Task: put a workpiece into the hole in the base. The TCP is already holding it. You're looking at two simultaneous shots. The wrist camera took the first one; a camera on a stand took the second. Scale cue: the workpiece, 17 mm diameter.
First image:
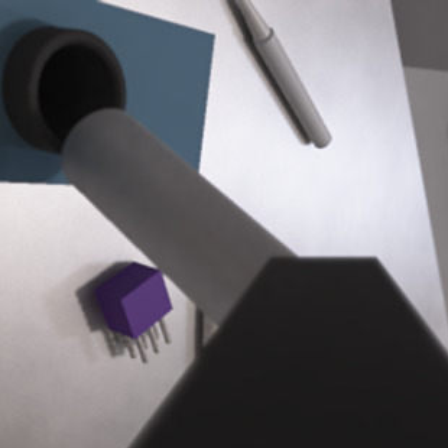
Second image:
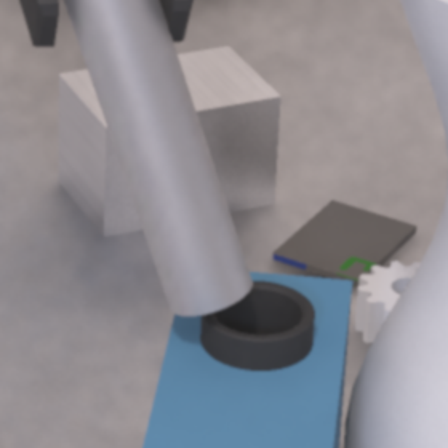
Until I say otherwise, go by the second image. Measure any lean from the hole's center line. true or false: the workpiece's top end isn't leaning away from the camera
false
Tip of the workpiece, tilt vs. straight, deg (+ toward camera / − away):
7°
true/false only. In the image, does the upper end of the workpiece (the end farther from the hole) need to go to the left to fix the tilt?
false
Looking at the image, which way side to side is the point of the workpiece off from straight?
Right
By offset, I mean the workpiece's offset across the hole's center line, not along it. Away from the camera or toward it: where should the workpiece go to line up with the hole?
Away from it
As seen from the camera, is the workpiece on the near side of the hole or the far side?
near
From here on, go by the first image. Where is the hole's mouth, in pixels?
(81, 95)
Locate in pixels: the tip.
(103, 151)
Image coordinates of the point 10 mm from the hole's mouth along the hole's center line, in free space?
(118, 102)
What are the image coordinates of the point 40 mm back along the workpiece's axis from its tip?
(234, 270)
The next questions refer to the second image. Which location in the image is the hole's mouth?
(258, 309)
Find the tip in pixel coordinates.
(211, 294)
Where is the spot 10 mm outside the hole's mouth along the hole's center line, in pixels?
(260, 265)
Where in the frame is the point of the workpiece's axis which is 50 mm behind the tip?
(133, 63)
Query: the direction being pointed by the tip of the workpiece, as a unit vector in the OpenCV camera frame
[0.29, 0.89, 0.36]
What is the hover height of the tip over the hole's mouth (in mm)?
4.0 mm
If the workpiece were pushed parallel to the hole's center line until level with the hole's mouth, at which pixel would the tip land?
(210, 312)
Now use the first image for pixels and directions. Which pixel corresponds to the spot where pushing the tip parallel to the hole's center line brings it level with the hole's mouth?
(88, 148)
